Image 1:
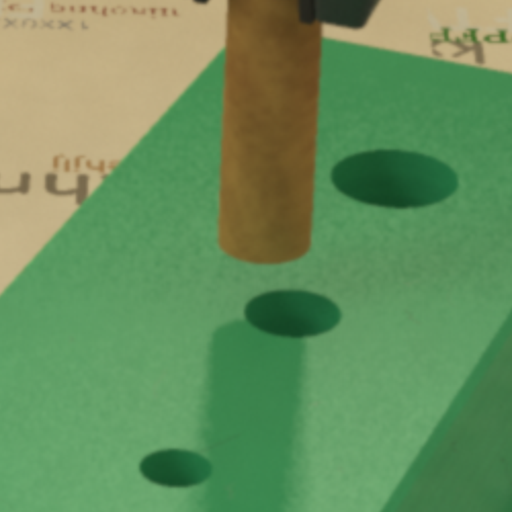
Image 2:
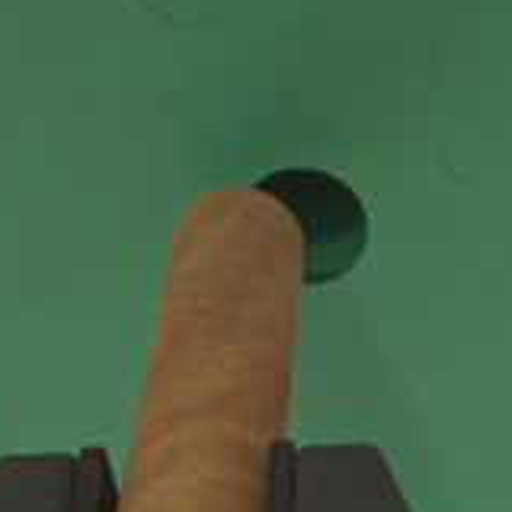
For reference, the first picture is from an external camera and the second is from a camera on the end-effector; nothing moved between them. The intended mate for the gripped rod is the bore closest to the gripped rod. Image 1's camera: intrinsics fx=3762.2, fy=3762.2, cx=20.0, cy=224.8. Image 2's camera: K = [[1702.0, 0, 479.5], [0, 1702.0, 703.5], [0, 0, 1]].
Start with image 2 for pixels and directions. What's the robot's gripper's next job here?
Shift the gripped rod 5 mm to the right and 1 mm further from the camera. Then push it straight in.
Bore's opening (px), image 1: (292, 313)
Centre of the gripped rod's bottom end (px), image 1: (264, 242)
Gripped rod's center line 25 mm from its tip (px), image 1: (273, 42)
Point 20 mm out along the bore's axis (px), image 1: (300, 156)
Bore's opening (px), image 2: (303, 228)
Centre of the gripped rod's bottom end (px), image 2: (239, 246)
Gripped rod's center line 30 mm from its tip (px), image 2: (205, 472)
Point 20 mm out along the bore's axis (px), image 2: (290, 361)
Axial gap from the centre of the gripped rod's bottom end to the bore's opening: 7 mm
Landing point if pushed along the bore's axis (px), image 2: (245, 203)
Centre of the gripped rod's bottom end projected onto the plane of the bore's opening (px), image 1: (261, 295)
